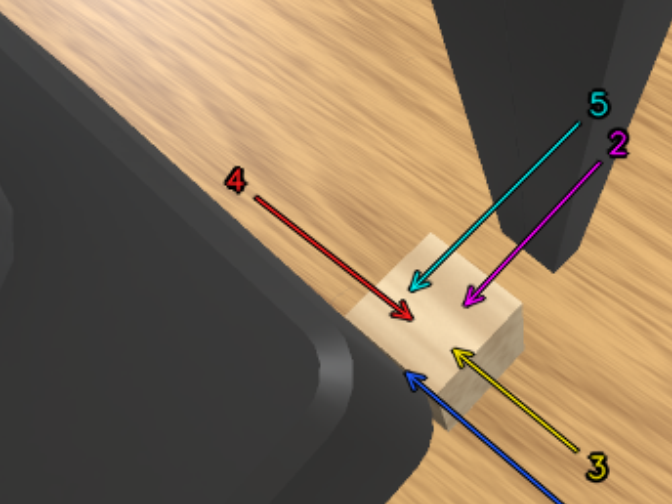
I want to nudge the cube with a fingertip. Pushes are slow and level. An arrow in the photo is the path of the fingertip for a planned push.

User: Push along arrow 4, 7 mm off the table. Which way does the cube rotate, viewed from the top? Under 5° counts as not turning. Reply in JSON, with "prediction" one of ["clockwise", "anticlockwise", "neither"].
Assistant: {"prediction": "neither"}
